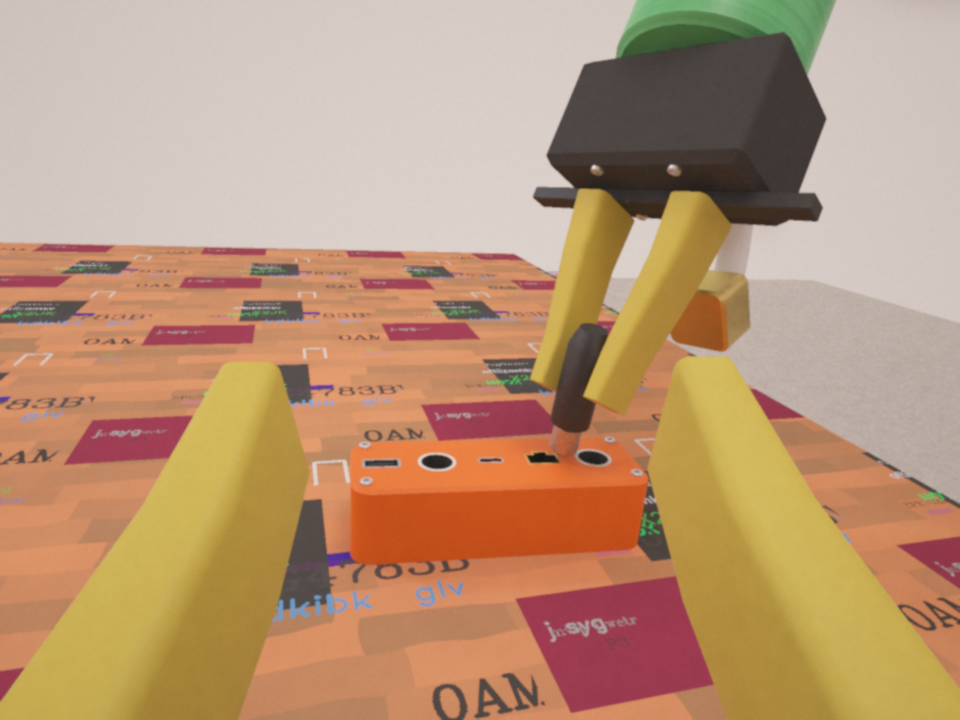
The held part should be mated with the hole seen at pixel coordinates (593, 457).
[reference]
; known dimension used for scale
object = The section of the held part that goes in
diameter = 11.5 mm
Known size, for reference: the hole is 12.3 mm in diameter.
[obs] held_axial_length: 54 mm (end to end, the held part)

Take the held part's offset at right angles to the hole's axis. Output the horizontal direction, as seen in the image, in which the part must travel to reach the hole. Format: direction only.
right
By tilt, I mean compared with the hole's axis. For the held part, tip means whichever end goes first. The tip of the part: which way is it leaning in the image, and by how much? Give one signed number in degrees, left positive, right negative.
6°
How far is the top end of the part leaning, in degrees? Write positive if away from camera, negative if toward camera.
-7°
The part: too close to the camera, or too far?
Too close
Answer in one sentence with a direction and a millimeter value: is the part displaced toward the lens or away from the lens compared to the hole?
It is displaced 2.6 mm toward the lens.
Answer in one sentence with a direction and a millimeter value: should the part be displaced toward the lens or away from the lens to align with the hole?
It should be displaced 2.6 mm away from the lens.
